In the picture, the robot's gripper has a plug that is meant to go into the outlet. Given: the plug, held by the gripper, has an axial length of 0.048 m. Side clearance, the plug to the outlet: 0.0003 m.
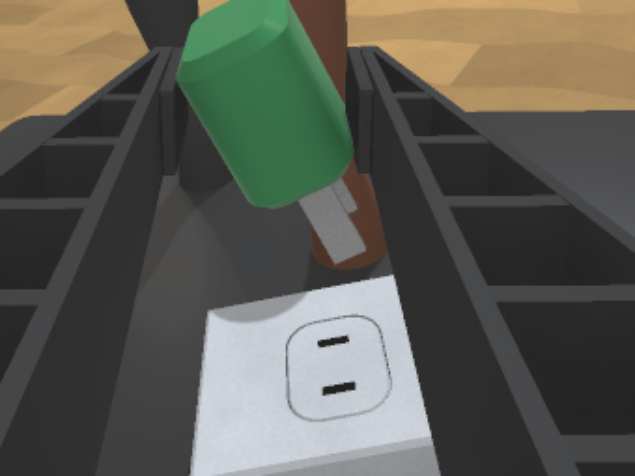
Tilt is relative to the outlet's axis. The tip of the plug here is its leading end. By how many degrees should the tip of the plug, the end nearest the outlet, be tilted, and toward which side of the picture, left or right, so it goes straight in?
15° to the left

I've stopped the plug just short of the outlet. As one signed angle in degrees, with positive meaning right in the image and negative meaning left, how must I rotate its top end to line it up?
15°

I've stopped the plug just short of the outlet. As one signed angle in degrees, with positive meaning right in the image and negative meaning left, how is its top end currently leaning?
-15°

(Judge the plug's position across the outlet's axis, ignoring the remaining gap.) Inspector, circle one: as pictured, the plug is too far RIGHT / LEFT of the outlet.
Right

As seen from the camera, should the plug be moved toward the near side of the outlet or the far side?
far
